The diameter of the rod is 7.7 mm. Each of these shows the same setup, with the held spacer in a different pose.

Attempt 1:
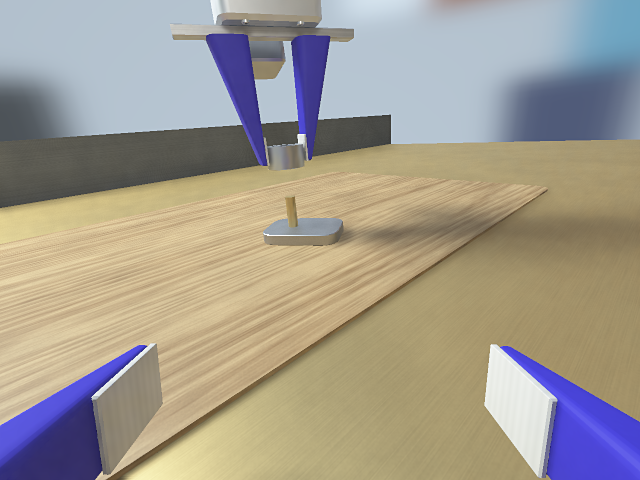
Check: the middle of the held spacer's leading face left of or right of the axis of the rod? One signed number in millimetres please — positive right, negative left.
0.0
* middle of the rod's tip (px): (289, 196)
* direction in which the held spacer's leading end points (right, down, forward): [0.08, 0.93, 0.35]

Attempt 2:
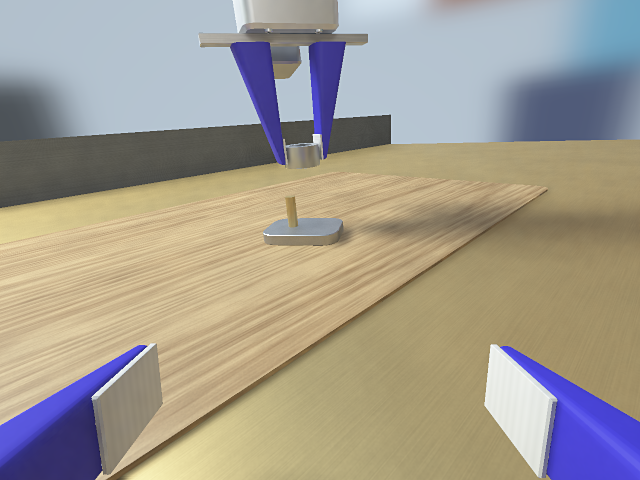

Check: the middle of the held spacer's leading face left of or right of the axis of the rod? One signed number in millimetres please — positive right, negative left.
12.5
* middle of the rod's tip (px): (289, 196)
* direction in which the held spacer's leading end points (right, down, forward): [0.08, 0.92, 0.39]
